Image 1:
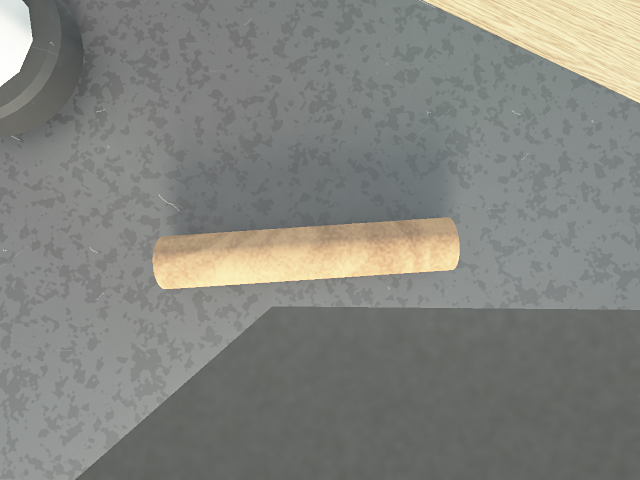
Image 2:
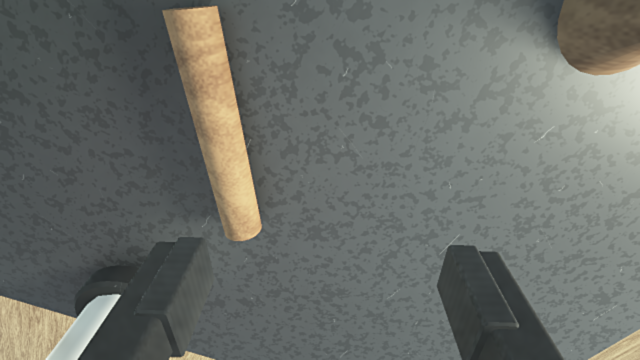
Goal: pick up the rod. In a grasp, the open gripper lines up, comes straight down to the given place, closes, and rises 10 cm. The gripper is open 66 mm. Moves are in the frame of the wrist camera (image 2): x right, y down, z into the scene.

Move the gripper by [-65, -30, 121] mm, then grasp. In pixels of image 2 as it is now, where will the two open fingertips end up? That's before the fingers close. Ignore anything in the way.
[173, 169] and [273, 172]

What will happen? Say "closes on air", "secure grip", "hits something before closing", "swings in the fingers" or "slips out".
secure grip

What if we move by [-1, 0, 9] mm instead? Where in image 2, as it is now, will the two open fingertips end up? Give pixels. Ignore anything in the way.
[218, 252] and [427, 258]

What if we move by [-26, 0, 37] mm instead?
[177, 236] and [340, 241]

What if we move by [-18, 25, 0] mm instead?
[147, 347] and [377, 355]
